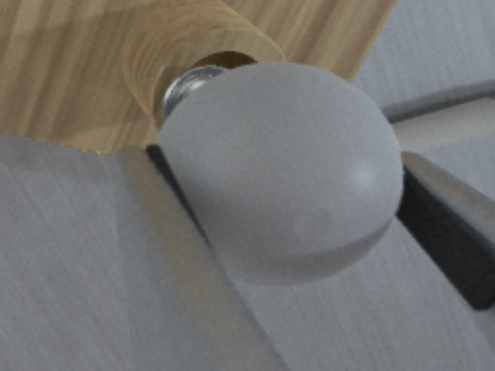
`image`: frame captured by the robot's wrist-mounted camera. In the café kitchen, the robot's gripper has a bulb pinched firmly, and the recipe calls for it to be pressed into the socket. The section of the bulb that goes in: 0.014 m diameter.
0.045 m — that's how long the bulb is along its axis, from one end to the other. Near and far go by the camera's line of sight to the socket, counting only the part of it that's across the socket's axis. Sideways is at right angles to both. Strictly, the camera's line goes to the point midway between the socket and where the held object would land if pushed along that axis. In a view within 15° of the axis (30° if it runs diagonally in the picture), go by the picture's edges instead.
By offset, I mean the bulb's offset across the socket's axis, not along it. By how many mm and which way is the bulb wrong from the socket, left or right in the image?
3 mm left
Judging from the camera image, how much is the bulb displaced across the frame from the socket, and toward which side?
3 mm toward the left
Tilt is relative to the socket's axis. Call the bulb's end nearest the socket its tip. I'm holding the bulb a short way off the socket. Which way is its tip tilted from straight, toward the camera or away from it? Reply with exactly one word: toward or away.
away
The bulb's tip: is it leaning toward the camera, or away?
away
